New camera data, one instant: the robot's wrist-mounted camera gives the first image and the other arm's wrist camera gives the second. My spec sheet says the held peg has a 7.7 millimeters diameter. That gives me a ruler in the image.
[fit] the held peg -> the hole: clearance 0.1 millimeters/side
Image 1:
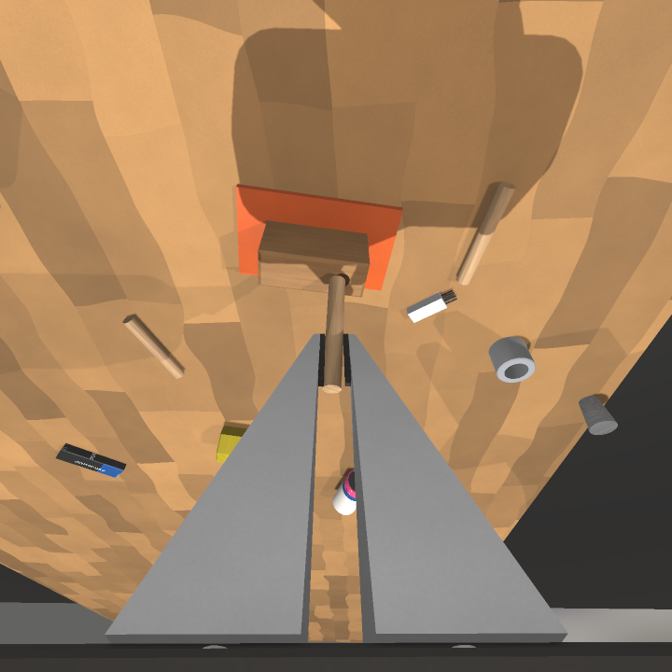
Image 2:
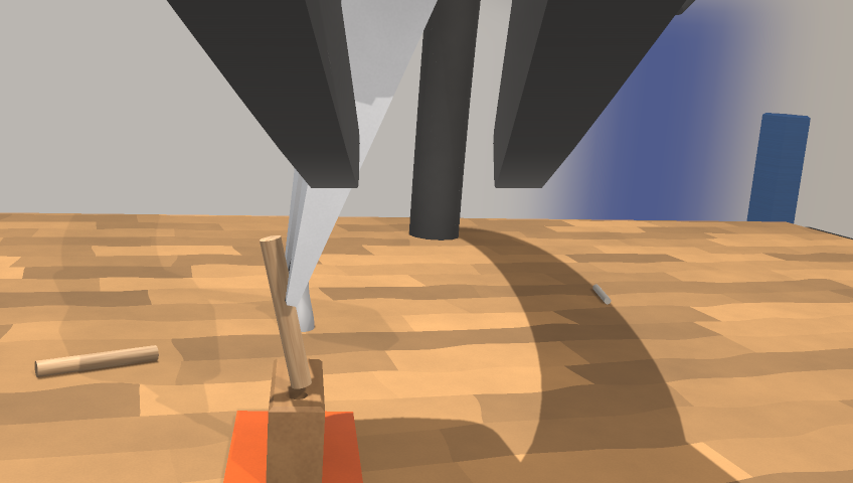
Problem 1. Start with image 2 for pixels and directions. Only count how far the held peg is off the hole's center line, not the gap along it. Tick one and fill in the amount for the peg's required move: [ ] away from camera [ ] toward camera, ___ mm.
Toward camera, 2 mm
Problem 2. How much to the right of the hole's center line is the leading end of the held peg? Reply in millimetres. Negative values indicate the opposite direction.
2
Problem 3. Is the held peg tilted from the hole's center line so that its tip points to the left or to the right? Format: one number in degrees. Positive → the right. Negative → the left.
13
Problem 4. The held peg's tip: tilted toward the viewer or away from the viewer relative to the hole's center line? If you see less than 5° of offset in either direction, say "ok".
ok
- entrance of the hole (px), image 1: (341, 280)
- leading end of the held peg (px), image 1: (337, 281)
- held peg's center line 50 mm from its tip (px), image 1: (332, 374)
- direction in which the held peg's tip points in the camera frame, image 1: [0.04, -0.84, 0.55]
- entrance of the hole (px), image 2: (296, 395)
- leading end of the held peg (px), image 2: (301, 384)
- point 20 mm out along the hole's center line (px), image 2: (298, 343)
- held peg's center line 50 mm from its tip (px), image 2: (273, 255)
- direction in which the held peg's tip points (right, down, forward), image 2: [0.16, 0.96, 0.24]
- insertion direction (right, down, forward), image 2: [-0.07, 0.98, 0.20]
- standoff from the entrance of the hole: 3 mm
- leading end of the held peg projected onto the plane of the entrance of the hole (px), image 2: (301, 392)
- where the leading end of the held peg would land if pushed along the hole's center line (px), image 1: (337, 277)
